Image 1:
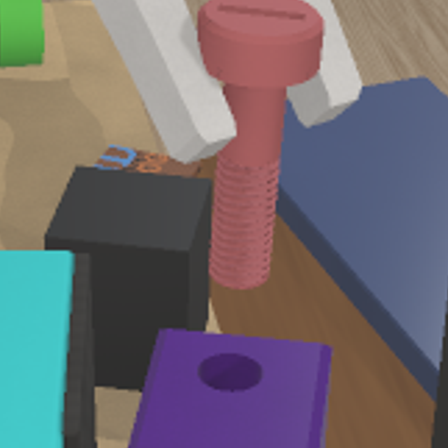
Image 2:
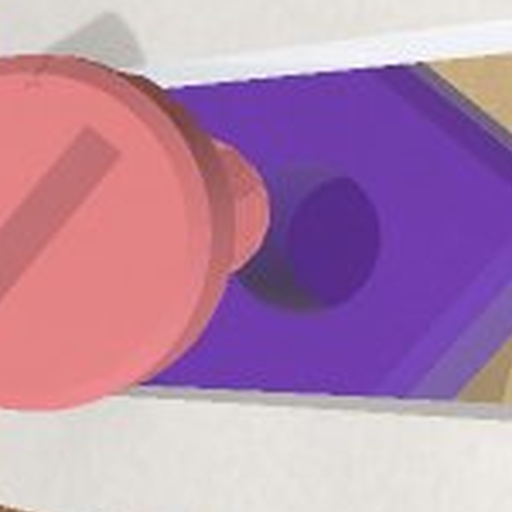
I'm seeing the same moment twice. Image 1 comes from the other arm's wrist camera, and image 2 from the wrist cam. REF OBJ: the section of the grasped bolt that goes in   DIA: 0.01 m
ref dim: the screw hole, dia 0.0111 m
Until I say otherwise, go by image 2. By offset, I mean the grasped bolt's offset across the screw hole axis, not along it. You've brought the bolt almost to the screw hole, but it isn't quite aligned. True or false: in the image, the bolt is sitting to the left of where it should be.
True
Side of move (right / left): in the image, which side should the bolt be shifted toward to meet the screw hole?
Right
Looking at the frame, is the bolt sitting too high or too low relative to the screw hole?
Too high
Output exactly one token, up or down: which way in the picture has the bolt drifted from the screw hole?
up
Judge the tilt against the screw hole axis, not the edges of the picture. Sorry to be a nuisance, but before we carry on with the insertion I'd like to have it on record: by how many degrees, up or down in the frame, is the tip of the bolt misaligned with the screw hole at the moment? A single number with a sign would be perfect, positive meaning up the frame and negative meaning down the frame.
+3°
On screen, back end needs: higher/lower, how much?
Higher, 3°
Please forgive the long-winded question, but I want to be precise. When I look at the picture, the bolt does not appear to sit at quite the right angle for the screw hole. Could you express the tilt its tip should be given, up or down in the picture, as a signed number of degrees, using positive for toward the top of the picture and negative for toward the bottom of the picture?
-3°
